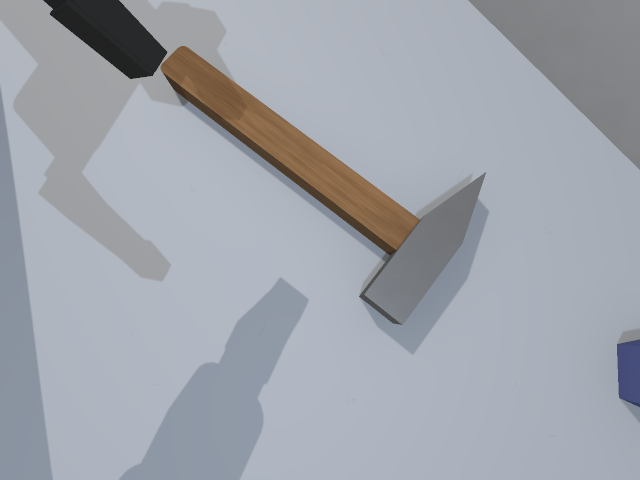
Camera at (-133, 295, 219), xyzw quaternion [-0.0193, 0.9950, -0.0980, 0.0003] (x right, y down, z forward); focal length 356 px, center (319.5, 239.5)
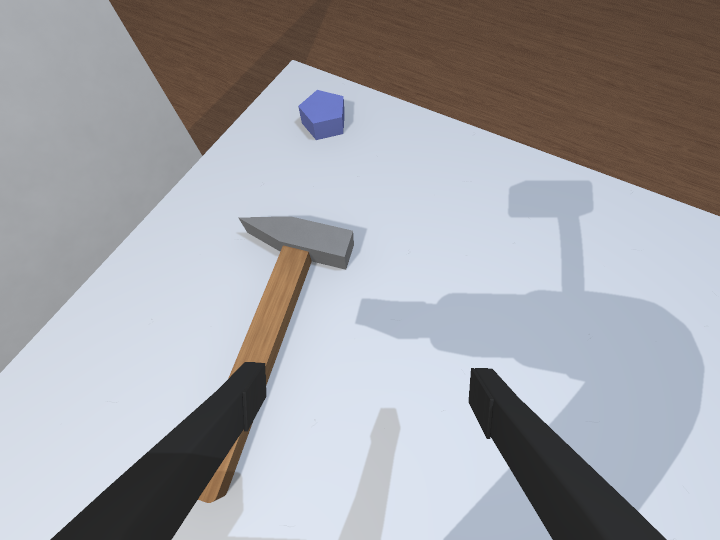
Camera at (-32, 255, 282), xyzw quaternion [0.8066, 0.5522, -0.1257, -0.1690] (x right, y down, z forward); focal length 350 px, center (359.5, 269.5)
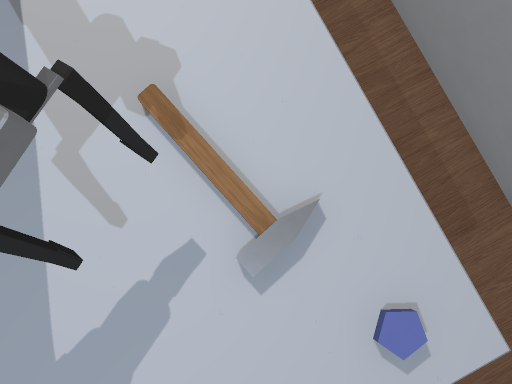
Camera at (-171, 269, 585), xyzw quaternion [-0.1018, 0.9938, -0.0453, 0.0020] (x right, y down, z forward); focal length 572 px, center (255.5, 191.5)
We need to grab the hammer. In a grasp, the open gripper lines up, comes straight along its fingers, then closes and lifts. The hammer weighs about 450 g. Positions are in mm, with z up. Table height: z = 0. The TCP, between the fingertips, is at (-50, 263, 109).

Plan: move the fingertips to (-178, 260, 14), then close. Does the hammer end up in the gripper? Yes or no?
Yes

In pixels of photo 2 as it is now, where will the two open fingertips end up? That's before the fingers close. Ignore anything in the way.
(254, 251) and (365, 253)

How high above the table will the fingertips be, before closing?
14 mm
